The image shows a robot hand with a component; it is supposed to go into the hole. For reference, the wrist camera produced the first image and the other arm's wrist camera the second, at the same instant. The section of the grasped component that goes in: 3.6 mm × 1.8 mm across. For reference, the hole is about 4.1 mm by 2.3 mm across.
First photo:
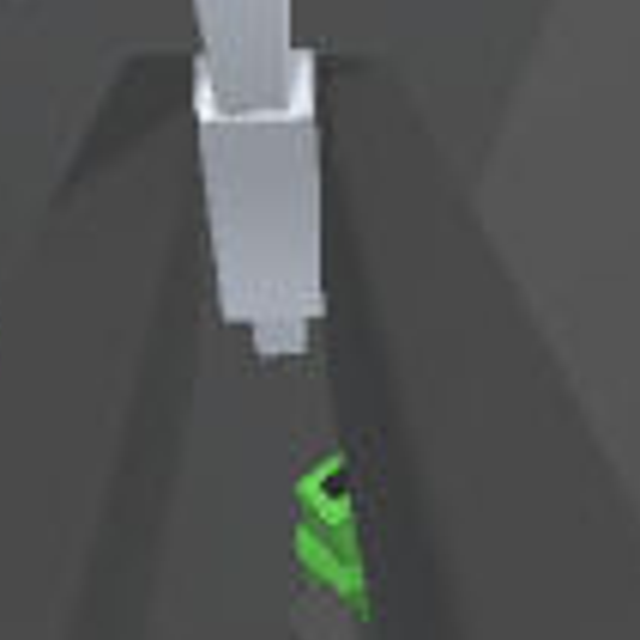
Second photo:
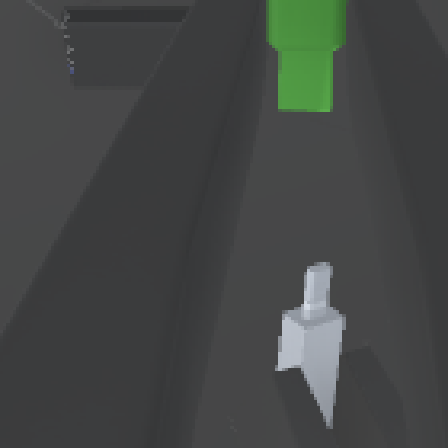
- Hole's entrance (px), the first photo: (344, 478)
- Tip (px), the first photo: (280, 344)
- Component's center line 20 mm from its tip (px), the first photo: (264, 185)
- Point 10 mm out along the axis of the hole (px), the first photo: (327, 418)
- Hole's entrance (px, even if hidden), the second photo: (305, 104)
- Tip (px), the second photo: (319, 267)
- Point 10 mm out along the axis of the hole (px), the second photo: (304, 172)
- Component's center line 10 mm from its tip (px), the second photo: (312, 329)
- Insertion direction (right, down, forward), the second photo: [0.01, -0.95, -0.30]
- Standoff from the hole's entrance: 24.5 mm
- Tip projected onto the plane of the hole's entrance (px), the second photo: (322, 106)
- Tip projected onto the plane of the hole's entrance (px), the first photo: (328, 501)

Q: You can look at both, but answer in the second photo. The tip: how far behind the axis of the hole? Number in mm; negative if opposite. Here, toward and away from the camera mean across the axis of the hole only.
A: -0.7

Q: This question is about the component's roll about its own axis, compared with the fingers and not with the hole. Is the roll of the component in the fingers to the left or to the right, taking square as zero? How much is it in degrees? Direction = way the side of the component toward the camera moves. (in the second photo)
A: Hard to tell from this view: somewhere between 24.0° left and 11.0° right. A closer look or another angle would help.

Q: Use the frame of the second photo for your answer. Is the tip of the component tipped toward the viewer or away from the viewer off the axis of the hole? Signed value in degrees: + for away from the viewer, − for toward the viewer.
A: +3.8

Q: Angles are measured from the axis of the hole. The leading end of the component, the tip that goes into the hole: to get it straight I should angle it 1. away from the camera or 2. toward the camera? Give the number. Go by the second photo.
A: 2

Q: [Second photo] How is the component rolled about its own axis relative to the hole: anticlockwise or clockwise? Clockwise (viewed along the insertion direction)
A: Clockwise

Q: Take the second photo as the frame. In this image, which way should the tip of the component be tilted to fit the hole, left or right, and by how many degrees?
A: Left, 4.5 degrees

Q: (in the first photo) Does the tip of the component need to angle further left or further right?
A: Further right

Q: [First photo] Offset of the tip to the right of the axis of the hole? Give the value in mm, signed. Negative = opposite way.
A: -1.7
